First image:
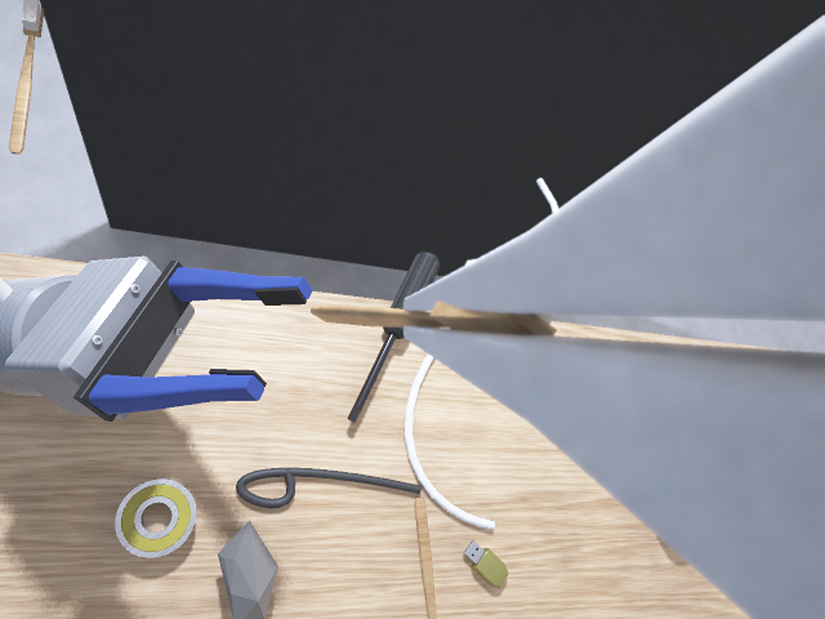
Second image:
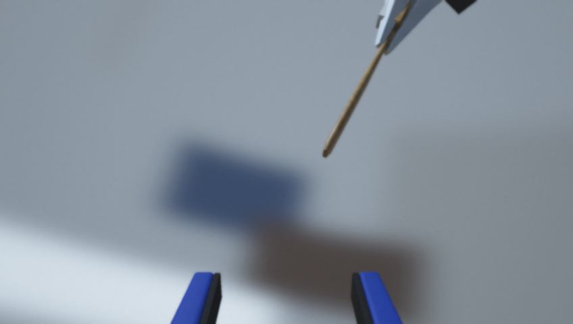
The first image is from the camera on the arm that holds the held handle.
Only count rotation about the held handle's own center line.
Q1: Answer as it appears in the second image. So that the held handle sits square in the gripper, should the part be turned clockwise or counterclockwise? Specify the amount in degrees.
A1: Clockwise, 30 degrees

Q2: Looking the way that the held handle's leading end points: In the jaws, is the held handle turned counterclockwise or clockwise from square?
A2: Clockwise

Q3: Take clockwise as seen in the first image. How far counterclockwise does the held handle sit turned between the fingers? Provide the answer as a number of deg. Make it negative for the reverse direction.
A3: -30
